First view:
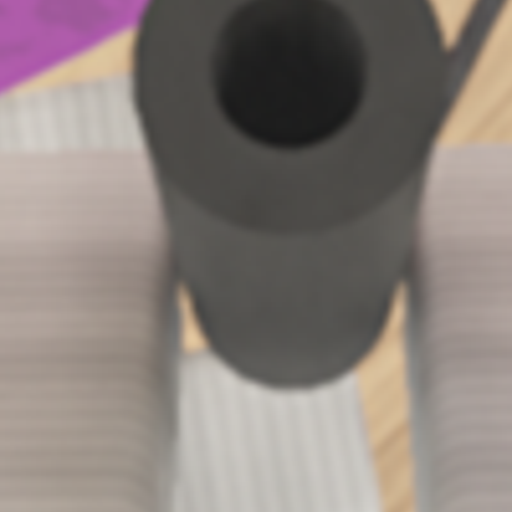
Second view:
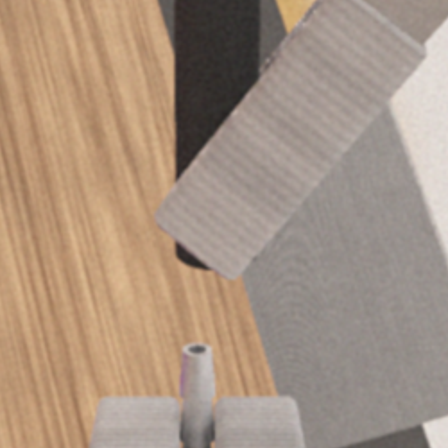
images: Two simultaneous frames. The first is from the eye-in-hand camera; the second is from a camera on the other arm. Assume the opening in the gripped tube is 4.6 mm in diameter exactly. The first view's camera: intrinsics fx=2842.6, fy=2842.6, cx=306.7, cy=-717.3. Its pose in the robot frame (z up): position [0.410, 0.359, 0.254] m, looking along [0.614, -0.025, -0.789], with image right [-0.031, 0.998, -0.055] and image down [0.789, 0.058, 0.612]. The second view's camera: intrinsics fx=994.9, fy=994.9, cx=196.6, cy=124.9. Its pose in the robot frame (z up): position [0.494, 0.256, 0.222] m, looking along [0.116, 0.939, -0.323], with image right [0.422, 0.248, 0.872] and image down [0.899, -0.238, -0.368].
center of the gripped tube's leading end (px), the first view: (292,280)
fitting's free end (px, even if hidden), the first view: (252,269)
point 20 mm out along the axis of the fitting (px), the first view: (245,205)
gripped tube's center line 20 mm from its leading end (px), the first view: (291,211)
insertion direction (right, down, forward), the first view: [0.00, 0.44, 0.90]
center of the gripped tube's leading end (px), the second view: (216,256)
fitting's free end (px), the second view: (197,349)
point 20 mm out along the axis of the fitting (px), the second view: (197,181)
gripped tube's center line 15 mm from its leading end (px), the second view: (216,127)
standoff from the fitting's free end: 0.011 m
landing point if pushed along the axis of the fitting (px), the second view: (215,343)
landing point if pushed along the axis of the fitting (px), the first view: (292,309)
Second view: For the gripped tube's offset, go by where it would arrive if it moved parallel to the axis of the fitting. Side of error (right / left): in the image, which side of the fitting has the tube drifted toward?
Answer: Right
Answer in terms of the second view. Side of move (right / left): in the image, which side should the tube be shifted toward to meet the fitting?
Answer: Left
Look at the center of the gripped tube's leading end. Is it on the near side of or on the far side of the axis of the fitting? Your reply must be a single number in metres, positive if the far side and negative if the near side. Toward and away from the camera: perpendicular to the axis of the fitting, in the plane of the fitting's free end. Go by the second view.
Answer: 0.002
